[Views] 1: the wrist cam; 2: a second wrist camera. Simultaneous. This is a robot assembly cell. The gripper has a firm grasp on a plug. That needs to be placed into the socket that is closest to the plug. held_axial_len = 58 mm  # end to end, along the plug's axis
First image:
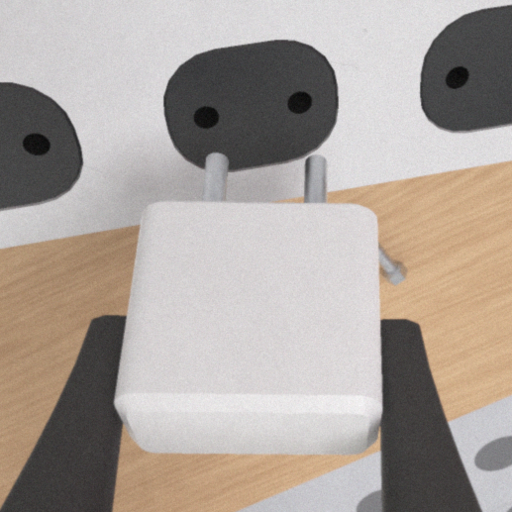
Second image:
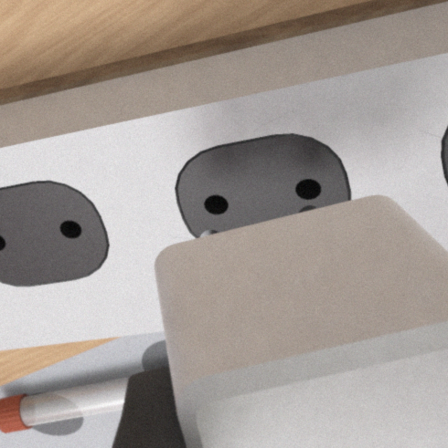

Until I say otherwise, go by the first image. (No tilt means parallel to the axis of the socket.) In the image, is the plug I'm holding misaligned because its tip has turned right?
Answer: Yes
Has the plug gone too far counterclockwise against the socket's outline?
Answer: No
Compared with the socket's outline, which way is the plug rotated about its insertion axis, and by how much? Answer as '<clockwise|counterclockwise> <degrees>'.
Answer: clockwise 2
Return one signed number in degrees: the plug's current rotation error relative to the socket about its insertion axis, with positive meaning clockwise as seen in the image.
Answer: 2
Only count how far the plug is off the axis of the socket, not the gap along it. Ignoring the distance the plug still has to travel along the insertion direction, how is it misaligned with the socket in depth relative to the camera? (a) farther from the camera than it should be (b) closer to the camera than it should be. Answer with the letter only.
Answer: a
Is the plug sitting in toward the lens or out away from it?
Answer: out
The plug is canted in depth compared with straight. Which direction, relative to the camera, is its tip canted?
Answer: Toward the camera
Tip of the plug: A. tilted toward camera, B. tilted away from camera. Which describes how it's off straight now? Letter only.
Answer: A
